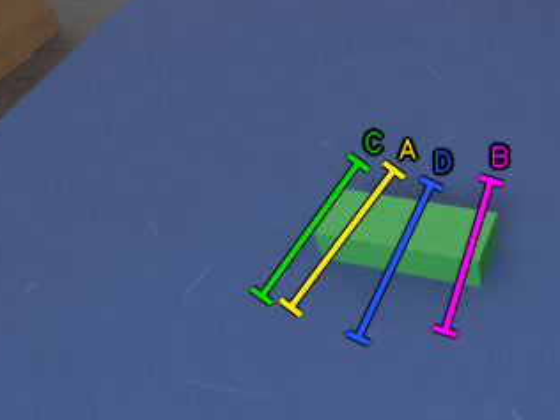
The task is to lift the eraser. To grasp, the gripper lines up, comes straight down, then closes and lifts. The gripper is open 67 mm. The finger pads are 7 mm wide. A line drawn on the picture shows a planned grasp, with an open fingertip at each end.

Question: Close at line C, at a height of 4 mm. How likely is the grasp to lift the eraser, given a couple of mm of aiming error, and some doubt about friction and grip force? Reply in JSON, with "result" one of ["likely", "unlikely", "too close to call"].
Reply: {"result": "unlikely"}
